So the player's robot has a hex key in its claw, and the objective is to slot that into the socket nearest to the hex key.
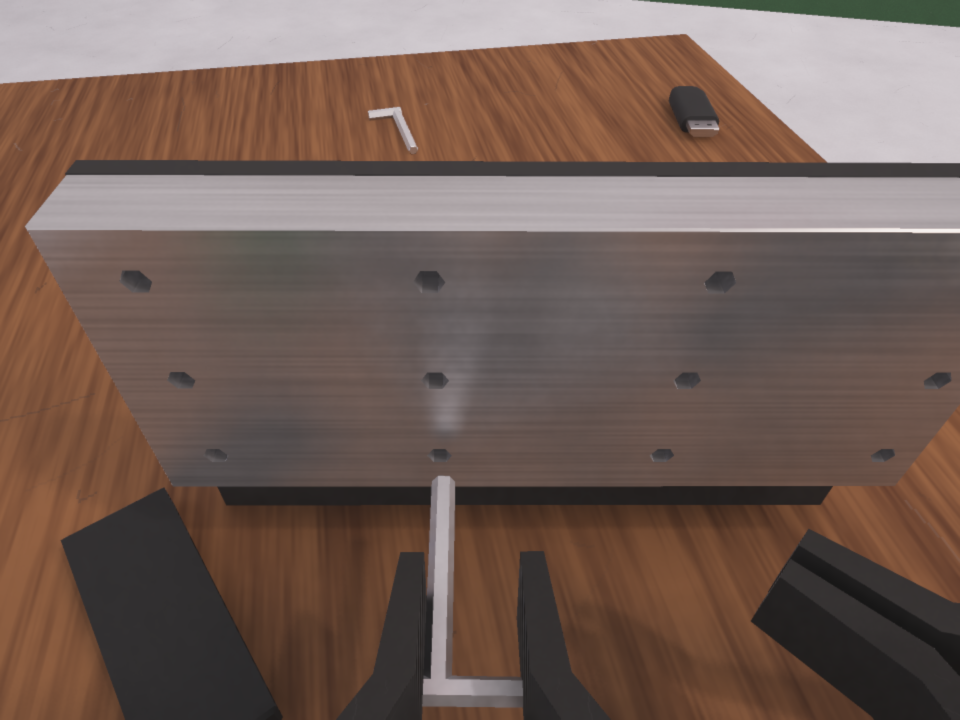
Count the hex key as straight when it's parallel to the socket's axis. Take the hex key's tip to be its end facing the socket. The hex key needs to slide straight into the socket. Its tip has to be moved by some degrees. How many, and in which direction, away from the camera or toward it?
2.1 degrees, away from the camera.
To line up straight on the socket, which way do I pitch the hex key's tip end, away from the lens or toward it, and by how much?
Away from the lens, 2.1°
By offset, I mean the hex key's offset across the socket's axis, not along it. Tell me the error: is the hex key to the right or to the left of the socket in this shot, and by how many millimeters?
To the right, 1 millimeter
